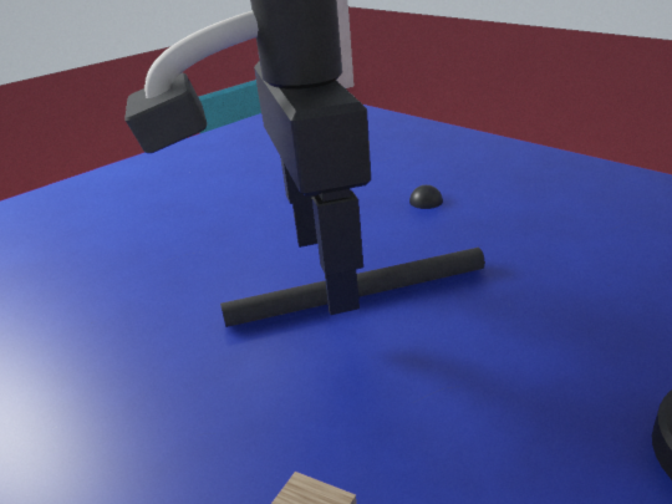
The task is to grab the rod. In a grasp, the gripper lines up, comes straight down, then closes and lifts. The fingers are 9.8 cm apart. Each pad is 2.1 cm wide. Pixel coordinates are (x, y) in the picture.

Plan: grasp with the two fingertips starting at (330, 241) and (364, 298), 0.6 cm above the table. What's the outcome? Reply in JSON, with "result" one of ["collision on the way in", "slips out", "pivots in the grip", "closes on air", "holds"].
{"result": "holds"}
